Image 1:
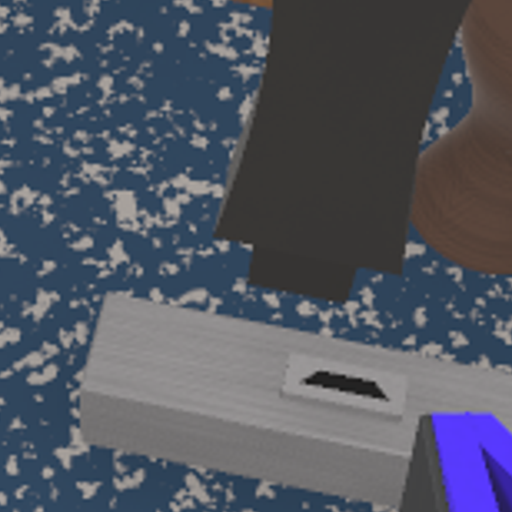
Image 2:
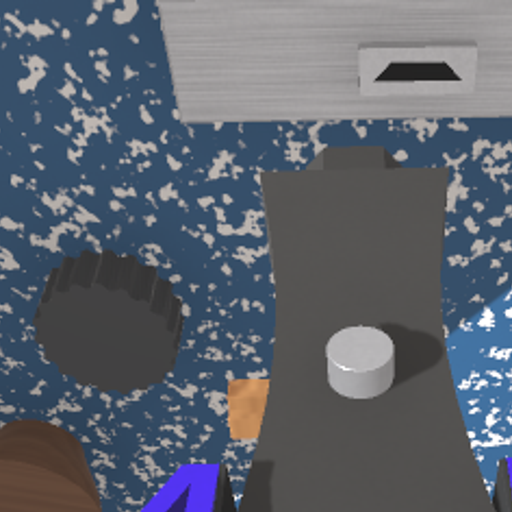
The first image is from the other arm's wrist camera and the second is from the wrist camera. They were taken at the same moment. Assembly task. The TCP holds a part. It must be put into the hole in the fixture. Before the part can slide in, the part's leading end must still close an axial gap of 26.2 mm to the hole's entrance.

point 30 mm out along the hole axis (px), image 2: (428, 158)
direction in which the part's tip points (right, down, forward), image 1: [-0.05, 0.42, 0.91]
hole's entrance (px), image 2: (417, 71)
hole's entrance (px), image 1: (345, 383)
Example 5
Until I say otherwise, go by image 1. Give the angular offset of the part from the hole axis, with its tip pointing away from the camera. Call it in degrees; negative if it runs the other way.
0.2
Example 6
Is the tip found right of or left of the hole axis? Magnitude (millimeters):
left, 11.7 mm
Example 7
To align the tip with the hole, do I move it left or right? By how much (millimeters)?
right, 11.7 mm
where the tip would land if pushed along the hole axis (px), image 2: (352, 79)
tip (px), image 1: (297, 286)
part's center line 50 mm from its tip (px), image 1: (357, 40)
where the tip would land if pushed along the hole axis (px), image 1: (277, 375)
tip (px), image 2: (353, 155)
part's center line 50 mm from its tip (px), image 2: (360, 366)
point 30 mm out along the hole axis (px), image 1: (379, 280)
